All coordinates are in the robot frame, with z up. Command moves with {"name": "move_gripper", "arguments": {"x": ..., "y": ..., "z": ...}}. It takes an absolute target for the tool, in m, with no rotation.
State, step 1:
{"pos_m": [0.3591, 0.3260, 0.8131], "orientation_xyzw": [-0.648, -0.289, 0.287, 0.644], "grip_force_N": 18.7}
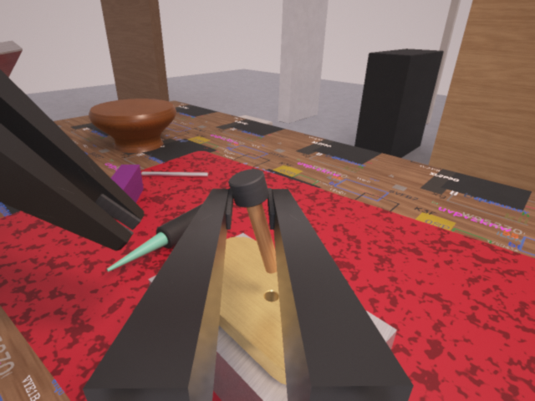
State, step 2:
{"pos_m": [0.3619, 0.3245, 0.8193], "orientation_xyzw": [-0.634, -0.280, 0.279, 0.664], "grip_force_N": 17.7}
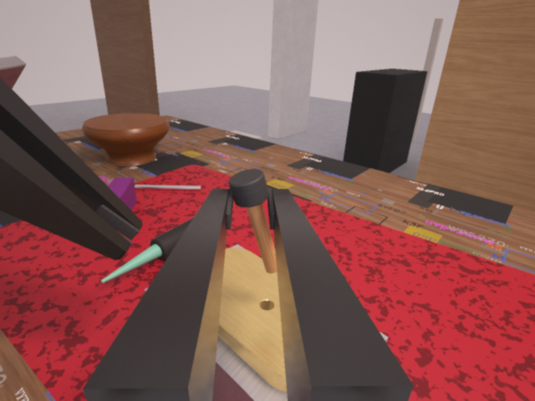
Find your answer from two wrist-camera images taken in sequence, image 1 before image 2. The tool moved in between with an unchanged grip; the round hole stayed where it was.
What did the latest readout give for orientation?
[-0.634, -0.280, 0.279, 0.664]
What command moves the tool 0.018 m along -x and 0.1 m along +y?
{"name": "move_gripper", "arguments": {"x": 0.3439, "y": 0.4245, "z": 0.8193}}
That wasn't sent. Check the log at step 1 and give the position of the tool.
[0.3591, 0.3260, 0.8131]
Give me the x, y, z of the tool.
[0.3619, 0.3245, 0.8193]
